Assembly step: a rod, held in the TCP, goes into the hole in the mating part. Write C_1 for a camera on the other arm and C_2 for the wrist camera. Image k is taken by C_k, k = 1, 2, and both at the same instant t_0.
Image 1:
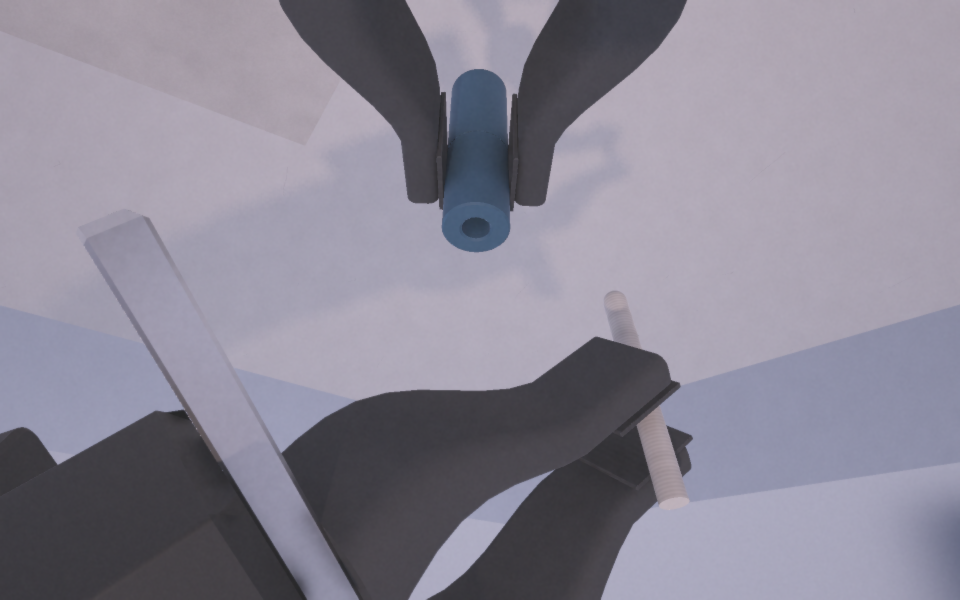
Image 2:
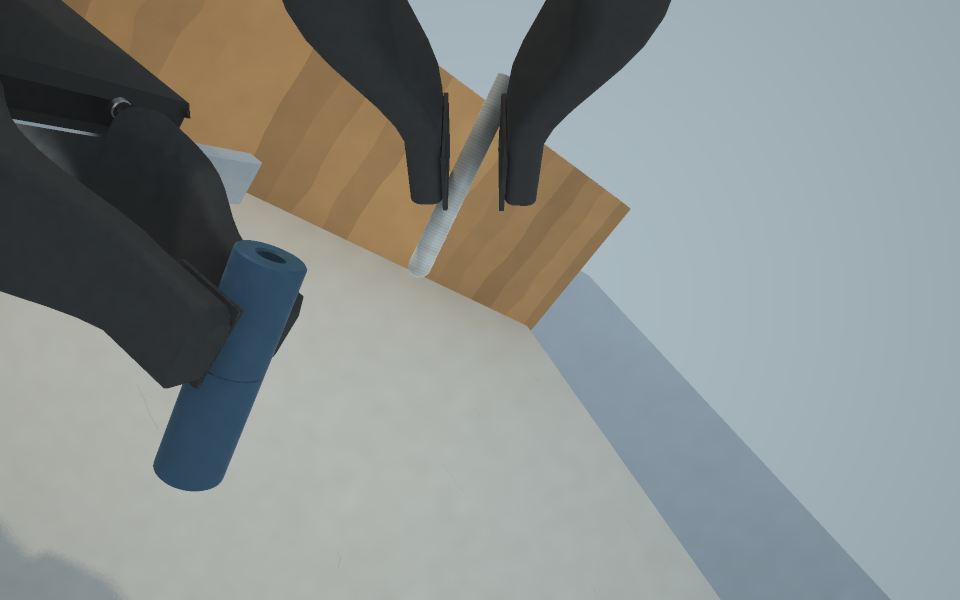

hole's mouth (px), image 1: (475, 229)
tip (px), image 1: (612, 293)
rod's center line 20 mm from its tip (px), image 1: (635, 372)
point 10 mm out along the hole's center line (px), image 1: (475, 267)
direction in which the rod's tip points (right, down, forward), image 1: [-0.08, -0.75, 0.65]
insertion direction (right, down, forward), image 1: [0.01, -0.76, 0.65]
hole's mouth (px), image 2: (272, 255)
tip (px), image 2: (414, 276)
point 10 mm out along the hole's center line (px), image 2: (291, 204)
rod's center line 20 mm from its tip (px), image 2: (454, 192)
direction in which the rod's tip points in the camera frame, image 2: [-0.44, 0.89, 0.14]
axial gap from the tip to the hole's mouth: 2.0 mm
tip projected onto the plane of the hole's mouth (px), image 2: (411, 284)
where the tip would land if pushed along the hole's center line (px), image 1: (611, 286)

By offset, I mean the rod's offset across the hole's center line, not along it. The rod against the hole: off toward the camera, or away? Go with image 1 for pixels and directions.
away

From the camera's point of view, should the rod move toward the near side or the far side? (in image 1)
Toward the near side.

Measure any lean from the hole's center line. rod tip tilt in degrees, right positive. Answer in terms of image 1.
-5

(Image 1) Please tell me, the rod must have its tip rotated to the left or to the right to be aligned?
To the right.

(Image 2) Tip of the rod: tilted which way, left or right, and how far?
2° to the left
